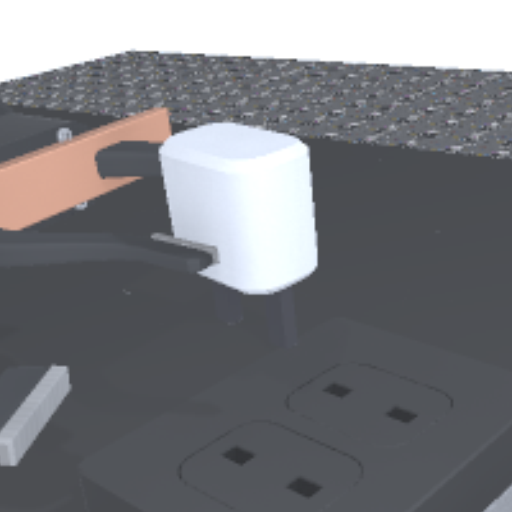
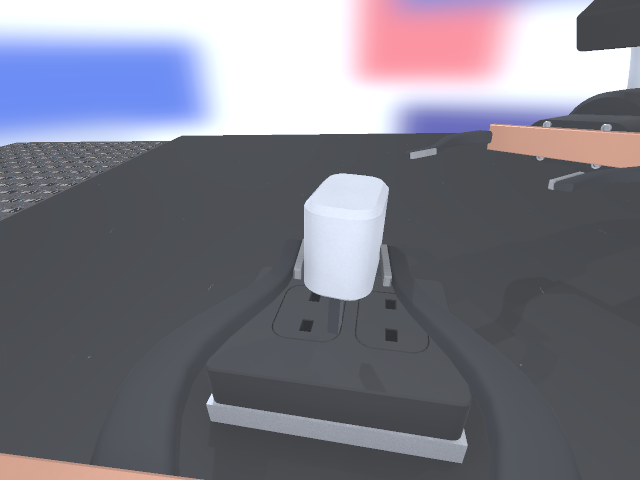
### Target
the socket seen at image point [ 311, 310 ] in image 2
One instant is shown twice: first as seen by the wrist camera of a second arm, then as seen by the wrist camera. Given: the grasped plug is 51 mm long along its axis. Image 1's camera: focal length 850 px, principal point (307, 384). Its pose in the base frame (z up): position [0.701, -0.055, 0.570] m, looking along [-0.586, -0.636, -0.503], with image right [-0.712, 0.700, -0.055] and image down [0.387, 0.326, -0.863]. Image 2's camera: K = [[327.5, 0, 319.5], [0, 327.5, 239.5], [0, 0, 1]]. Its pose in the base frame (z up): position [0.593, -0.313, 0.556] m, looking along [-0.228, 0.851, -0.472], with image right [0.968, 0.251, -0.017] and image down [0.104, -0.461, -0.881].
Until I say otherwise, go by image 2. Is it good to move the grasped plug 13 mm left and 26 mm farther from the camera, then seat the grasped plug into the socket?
Not yet. Tilt the grasped plug's tail end 2.5 degrees left, pivoting on its lower end. Roll it 5.8 degrees counterclockwise, as seen from its tail end. Then make that move, and slide it straight in.

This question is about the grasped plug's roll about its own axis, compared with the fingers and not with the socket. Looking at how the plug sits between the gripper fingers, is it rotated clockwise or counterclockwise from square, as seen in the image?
Clockwise

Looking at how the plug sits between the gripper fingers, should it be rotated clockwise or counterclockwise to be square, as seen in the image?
Counterclockwise
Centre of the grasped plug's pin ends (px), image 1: (256, 332)
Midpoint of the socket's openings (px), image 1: (368, 401)
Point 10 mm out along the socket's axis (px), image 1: (367, 369)
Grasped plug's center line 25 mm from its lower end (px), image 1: (244, 243)
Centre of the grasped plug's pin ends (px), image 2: (340, 309)
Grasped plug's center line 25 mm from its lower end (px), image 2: (344, 256)
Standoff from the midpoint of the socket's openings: 22 mm
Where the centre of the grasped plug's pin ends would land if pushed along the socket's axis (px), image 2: (340, 349)
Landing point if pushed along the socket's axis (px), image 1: (263, 402)
